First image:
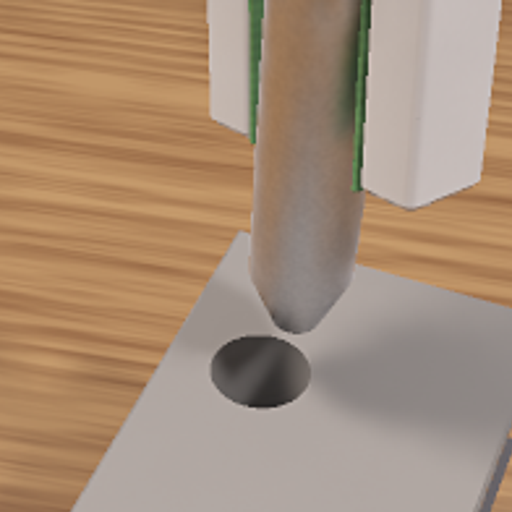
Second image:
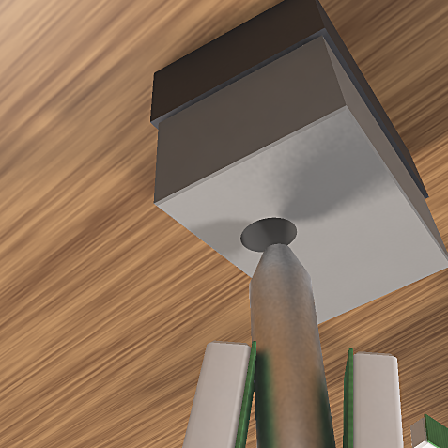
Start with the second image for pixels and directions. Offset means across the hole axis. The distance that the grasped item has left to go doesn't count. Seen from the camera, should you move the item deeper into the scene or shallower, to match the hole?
Deeper
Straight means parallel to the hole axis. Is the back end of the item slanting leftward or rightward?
It slants leftward.
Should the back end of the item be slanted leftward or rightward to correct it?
It should be slanted rightward.
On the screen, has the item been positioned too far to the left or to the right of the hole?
It has been positioned too far to the right.
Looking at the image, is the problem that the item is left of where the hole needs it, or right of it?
It's right of it.
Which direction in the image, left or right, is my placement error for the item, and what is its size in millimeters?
Right, 1.3 mm
